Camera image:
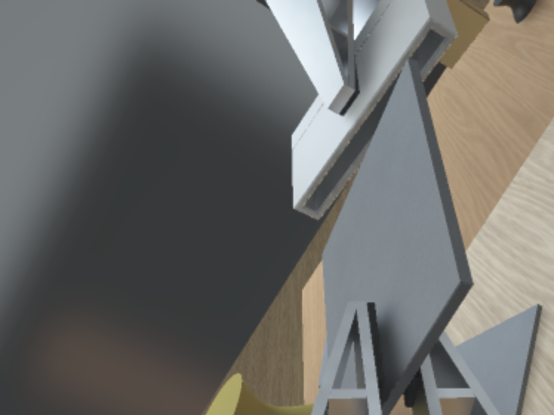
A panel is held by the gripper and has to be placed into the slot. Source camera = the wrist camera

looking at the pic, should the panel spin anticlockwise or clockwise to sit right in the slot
clockwise

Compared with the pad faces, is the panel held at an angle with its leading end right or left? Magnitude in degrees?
0°

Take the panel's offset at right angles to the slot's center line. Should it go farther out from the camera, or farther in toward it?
Farther out from the camera, 2 mm.

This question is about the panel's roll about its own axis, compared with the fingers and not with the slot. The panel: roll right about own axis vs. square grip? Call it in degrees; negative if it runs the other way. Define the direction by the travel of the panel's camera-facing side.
17

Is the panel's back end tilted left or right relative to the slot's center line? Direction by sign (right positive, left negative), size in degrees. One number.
0

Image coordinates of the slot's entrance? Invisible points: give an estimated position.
(368, 130)

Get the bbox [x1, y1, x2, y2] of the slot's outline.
[303, 30, 445, 213]

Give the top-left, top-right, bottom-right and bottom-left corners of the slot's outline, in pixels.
(431, 30), (445, 39), (316, 213), (303, 207)

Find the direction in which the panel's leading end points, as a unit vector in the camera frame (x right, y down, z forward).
[-0.04, -0.74, 0.67]

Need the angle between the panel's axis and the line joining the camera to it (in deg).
34°

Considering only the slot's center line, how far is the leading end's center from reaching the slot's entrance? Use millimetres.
19 mm

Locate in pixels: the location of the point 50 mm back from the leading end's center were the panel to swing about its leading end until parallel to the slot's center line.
(385, 327)

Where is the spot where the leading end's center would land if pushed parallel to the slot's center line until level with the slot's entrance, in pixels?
(358, 123)
